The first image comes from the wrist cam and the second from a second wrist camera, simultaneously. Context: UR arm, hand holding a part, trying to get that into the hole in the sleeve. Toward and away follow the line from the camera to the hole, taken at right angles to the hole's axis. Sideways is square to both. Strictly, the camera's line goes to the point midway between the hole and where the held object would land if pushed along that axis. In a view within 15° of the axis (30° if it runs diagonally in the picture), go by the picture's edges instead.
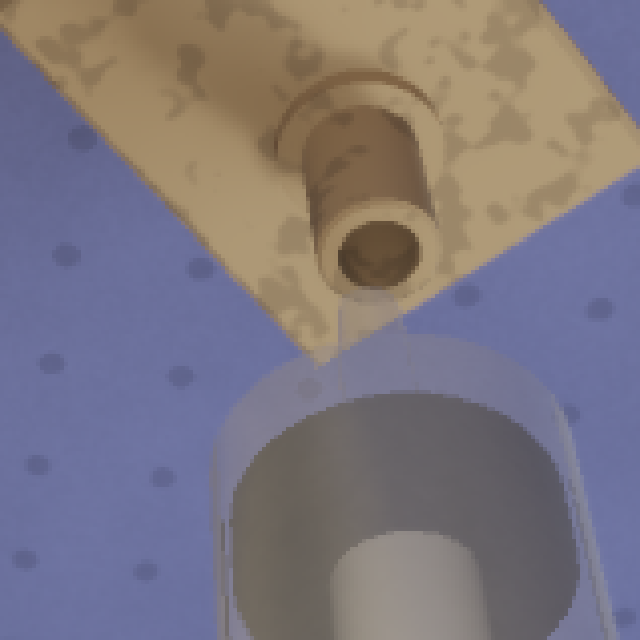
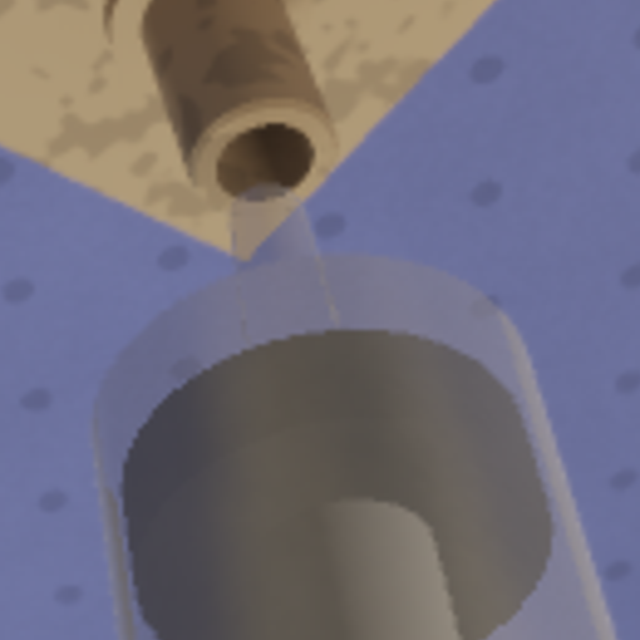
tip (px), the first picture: x=368, y=310
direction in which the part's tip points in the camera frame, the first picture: [0.04, -0.66, 0.75]
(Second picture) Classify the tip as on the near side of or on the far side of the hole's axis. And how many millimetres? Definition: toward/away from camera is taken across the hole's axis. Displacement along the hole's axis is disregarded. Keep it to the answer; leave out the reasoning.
1.4 mm to the near side
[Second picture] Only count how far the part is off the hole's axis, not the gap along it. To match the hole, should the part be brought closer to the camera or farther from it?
Farther
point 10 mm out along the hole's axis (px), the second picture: x=307, y=274
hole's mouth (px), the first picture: x=379, y=255
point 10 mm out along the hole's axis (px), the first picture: x=394, y=334
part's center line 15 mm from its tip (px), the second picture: x=306, y=399
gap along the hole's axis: 5.5 mm
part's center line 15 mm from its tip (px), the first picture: x=387, y=456
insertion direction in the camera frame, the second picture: [-0.14, -0.67, 0.73]
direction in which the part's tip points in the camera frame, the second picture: [-0.04, -0.69, 0.72]
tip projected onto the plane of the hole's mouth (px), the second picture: x=243, y=152
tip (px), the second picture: x=265, y=213
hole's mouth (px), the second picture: x=265, y=163
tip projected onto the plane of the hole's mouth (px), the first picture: x=360, y=268
